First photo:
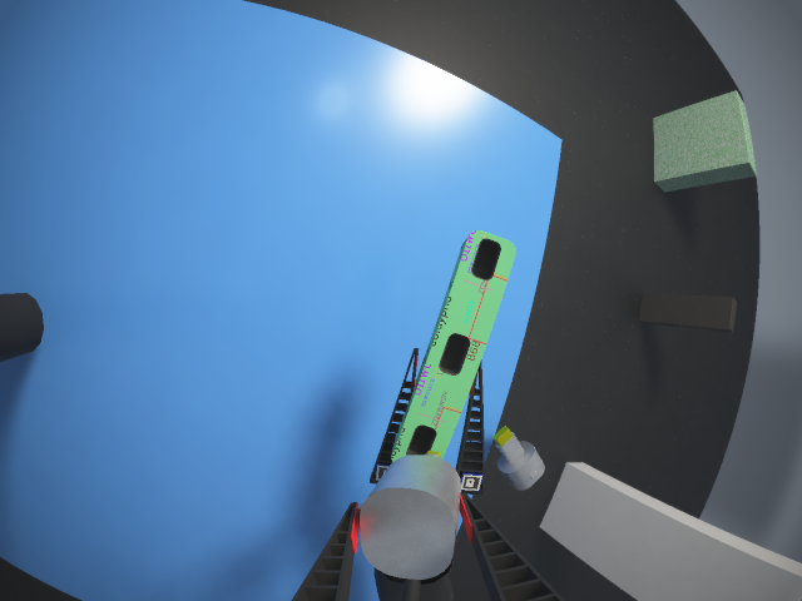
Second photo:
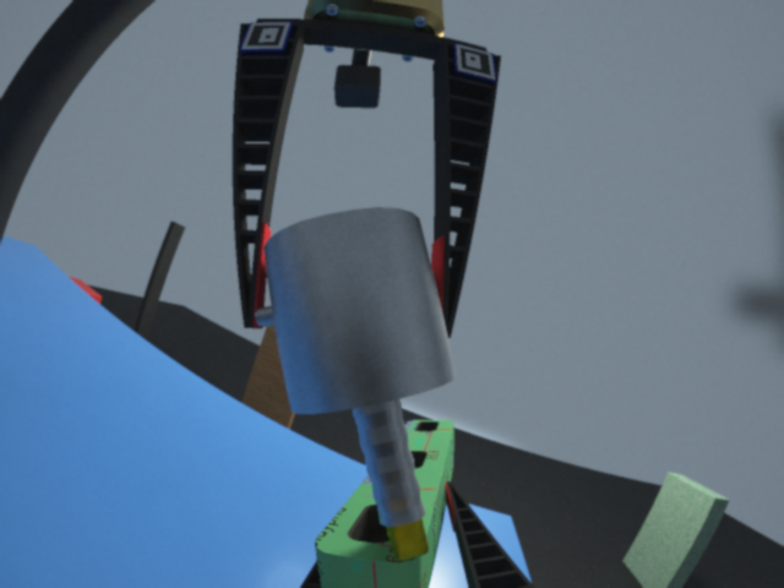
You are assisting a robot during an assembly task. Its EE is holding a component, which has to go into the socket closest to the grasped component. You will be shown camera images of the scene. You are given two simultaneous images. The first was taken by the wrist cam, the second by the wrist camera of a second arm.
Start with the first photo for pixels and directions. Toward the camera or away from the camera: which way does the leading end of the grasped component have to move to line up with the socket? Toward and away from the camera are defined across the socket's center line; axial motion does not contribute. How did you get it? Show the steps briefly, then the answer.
The first photo: tip at (433, 465), socket at (421, 443)
The second photo: tip at (408, 540), socket at (377, 521)
Let g be the gap along the axis, d the offset away from the first photo's camera, and s the offset to the right in the first photo
s ≈ 7.5 mm
In the first photo it looks 15.7 mm out along the axis: 0.38 g + 0.92 d - 0.04 s = 15.7
In the second photo it looks -6.9 mm out along the axis: 0.86 g - 0.51 d + 0.05 s = -6.9
Solving: g = 1.5 mm, d = 16.8 mm
So: Toward
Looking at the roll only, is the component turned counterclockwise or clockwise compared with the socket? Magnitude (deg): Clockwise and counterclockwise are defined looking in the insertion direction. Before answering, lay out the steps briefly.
Across its tip, its midline runs from (426, 464) to (440, 465)
Matched to the socket, that would run from (426, 462) to (440, 467)
So it's rolled about 19° counterclockwise
So: Counterclockwise, 19 deg
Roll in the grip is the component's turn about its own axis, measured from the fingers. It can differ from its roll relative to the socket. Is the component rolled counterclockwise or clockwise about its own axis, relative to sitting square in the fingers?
Clockwise
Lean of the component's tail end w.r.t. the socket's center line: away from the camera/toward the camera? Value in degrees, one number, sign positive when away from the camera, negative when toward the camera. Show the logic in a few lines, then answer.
Tip at (433, 465)
50 mm back along its center line: (421, 496)
If it were straight, that would be at (436, 501)
The difference has a component of 4.8 px toward the camera
At about 1.42 px/mm, that's 4.8 / 1.42 = 3.4 mm
Its tail end leans asin(3.4 / 50) = 4° that way, so its tip points away from the camera
So: -4
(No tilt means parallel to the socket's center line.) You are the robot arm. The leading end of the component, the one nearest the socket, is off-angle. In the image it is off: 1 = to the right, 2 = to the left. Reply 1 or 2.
1
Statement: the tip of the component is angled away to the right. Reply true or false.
true
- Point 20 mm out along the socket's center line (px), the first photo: (421, 455)
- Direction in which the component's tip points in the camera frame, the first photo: [0.22, 0.07, 0.97]
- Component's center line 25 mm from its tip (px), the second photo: (391, 472)
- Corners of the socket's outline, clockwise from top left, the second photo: (369, 504), (403, 507), (387, 543), (346, 537)
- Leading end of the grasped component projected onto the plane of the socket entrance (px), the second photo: (408, 543)
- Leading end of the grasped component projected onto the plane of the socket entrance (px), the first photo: (433, 464)
